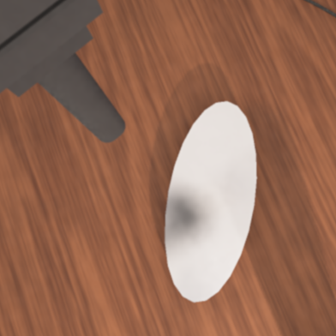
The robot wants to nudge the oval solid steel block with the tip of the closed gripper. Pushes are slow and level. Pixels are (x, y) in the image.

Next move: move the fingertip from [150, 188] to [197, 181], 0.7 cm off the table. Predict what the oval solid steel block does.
It slides, and turns clockwise by about 20° (seen from above).
